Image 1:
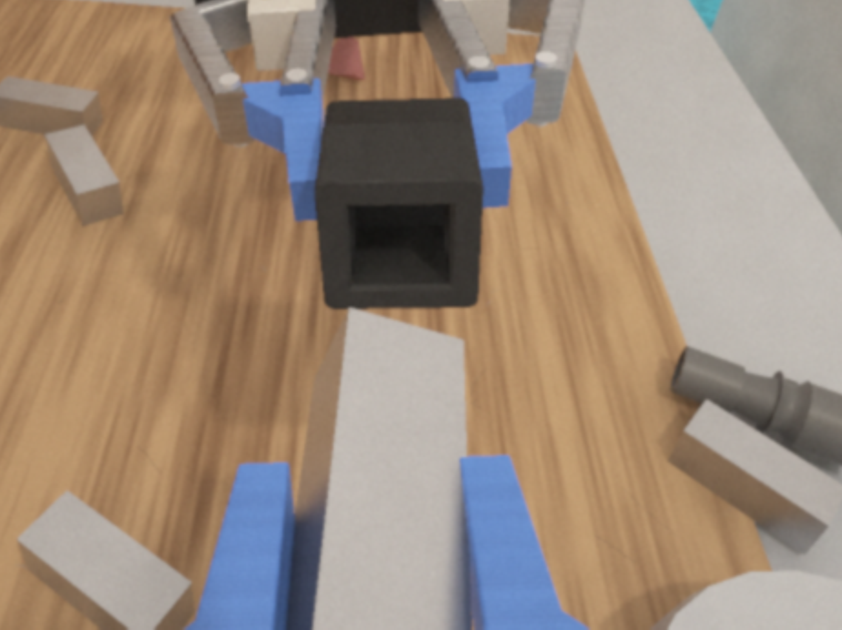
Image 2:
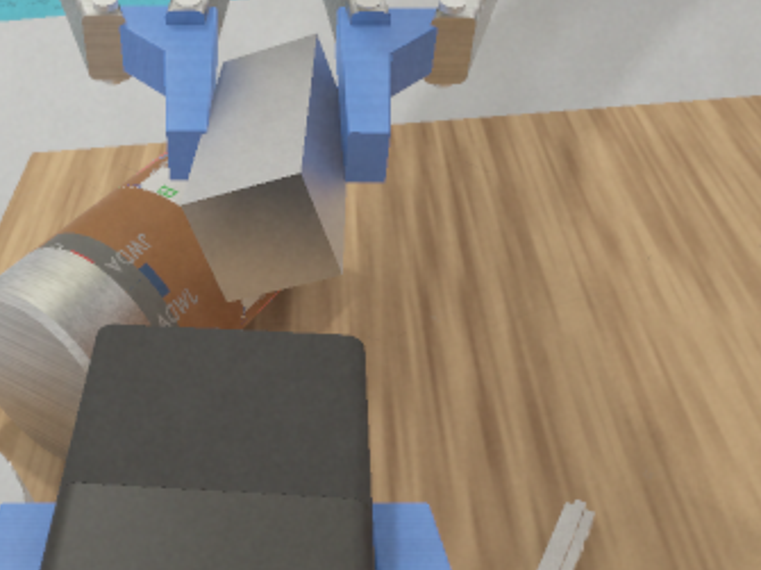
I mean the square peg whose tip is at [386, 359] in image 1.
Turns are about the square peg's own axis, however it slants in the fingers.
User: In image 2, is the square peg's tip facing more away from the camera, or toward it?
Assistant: toward
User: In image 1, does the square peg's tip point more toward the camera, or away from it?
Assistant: away
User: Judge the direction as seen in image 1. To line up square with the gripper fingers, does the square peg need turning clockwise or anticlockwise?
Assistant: anticlockwise
